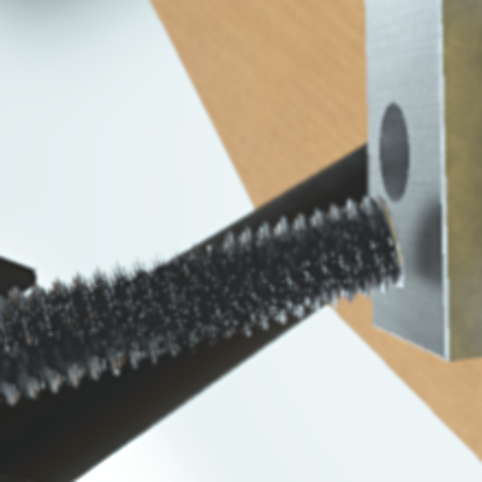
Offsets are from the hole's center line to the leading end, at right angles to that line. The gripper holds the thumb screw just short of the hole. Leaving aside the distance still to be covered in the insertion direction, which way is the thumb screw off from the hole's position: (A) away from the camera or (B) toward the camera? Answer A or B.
B
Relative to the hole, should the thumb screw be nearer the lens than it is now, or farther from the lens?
Farther
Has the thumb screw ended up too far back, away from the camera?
No
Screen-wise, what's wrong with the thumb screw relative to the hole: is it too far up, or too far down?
It's too far down on the screen.
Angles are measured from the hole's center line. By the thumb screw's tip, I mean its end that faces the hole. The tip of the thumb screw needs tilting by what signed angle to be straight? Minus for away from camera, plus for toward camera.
-7°
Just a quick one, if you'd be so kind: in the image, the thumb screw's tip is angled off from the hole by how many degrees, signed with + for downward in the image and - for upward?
-12°
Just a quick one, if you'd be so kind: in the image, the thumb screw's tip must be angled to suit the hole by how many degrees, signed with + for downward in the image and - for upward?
+12°
